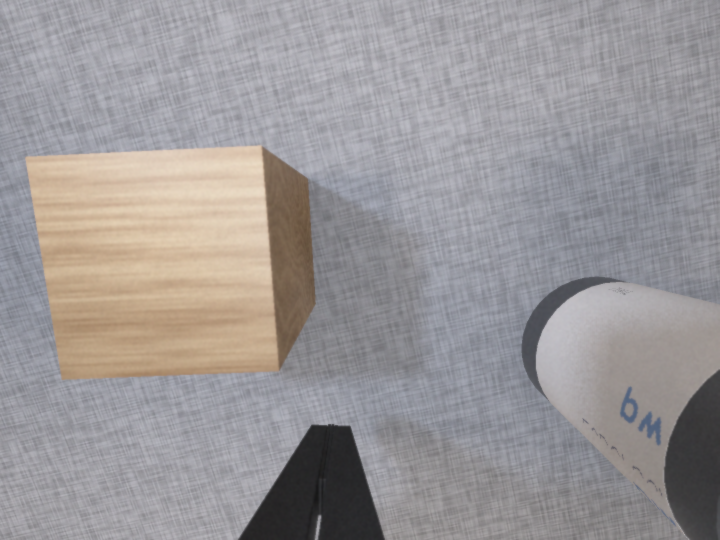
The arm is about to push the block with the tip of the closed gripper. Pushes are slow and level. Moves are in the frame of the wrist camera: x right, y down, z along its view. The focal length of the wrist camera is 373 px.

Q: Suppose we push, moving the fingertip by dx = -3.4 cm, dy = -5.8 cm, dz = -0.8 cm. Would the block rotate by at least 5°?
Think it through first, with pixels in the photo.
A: The push goes from (330, 438) to (232, 284).
In the photo, it goes mostly up.
The center of mass is at (216, 253).
The push's line passes through the center of mass.
Pushing up, through the center of mass, slides it with almost no turn.
Answer: No

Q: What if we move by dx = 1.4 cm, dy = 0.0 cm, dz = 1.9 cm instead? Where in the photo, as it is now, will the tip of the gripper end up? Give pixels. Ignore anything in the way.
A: (368, 418)
